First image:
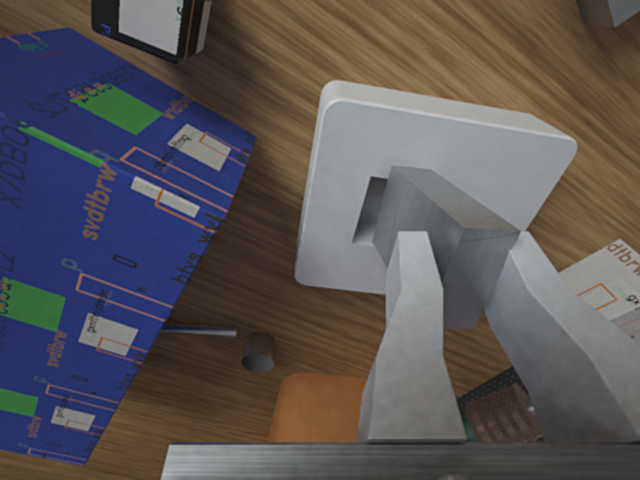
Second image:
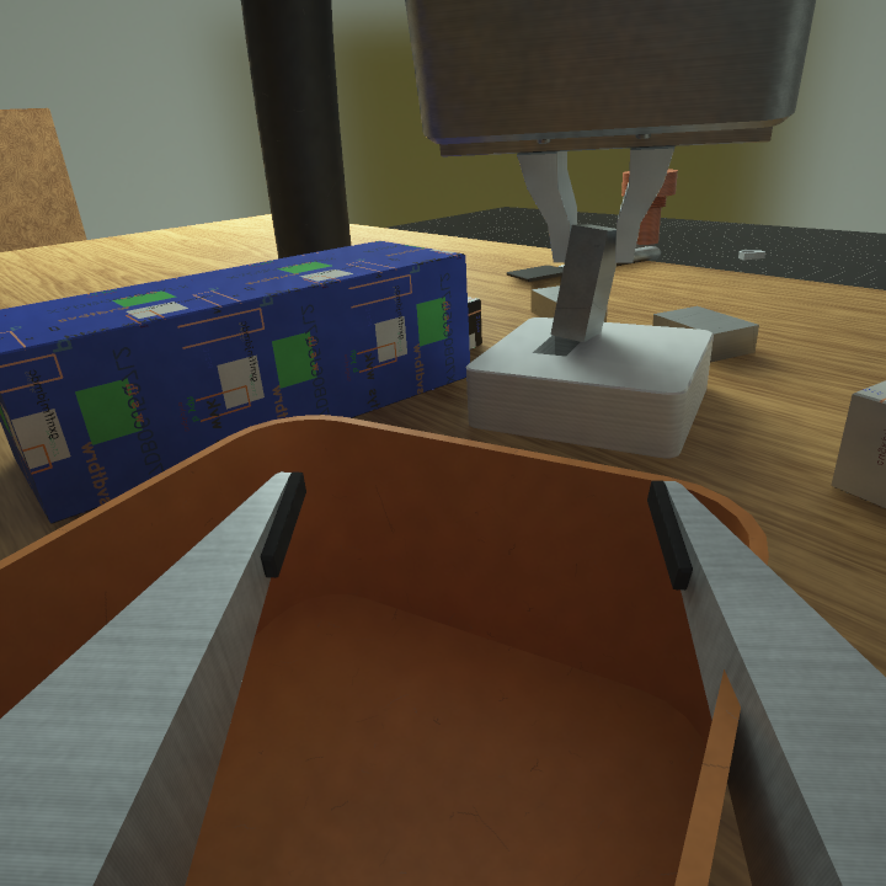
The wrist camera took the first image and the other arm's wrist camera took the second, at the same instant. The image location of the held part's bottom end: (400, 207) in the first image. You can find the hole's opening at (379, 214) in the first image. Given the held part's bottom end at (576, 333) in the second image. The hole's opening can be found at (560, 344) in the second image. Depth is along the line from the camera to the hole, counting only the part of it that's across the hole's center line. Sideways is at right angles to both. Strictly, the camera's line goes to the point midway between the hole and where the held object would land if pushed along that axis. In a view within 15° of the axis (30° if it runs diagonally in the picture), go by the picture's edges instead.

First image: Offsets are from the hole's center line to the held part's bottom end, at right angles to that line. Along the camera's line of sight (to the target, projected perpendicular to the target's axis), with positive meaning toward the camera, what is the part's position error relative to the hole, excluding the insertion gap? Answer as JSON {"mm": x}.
{"mm": 2.4}

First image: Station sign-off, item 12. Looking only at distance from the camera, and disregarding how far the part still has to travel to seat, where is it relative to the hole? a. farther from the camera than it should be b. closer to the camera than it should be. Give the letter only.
b

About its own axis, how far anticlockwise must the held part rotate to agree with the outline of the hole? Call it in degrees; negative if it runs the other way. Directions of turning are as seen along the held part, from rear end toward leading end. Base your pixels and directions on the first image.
0

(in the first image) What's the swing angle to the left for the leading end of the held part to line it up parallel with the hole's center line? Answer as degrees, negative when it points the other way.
-11

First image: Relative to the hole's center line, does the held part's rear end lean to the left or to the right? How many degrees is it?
Right, 11°

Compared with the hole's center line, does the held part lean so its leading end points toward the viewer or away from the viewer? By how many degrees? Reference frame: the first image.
Away, 3°

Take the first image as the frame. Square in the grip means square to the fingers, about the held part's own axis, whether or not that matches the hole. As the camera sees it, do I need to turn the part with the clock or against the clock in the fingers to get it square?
against

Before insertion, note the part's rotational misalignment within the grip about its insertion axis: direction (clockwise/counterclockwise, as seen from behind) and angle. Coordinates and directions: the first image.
Clockwise, 8°
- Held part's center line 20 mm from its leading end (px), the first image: (425, 235)
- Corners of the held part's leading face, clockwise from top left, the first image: (391, 165), (431, 169), (407, 244), (371, 242)
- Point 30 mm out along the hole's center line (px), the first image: (395, 270)
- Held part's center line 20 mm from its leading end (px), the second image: (586, 286)
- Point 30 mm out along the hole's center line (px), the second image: (561, 272)
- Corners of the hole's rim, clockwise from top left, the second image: (531, 352), (555, 332), (586, 335), (566, 356)
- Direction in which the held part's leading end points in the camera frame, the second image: [-0.13, 0.92, 0.38]
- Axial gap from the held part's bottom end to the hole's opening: 3.2 mm
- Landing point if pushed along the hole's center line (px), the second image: (576, 340)
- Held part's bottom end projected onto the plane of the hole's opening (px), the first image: (398, 202)

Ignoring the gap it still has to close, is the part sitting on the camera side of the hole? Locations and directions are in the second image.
No

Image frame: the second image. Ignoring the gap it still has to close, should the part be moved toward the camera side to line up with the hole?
Yes
